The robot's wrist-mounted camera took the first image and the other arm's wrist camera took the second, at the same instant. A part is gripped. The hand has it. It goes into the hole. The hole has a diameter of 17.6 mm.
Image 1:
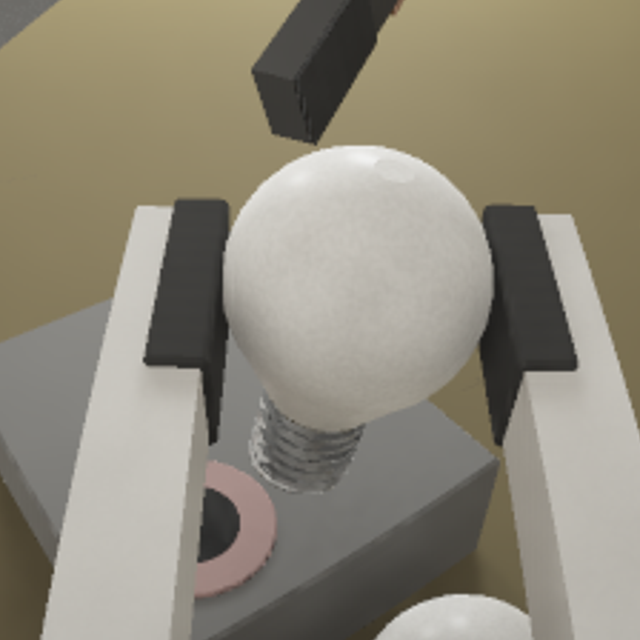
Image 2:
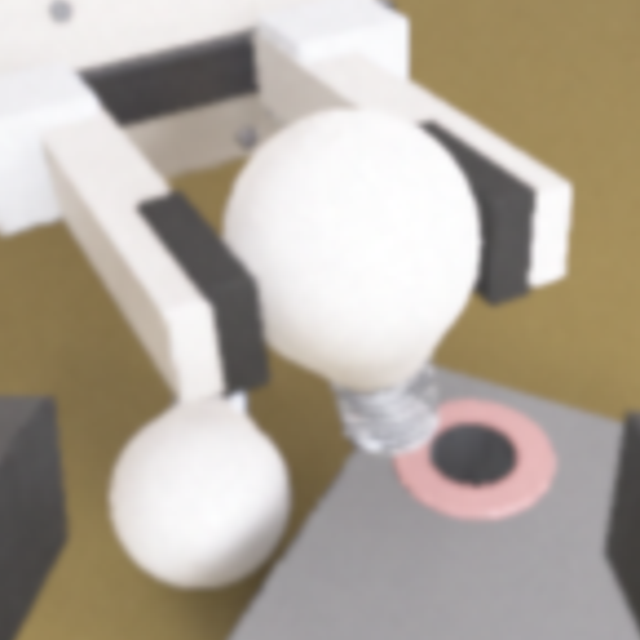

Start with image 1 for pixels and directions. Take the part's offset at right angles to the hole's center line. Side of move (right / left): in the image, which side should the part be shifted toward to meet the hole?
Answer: Left
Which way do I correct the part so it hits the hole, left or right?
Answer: left
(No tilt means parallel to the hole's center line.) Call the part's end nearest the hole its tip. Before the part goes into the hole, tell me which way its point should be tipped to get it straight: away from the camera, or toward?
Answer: Toward
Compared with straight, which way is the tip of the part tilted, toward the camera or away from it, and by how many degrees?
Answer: Away from the camera, 2°
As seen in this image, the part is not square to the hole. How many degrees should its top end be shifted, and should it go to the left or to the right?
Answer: 11 degrees, to the left
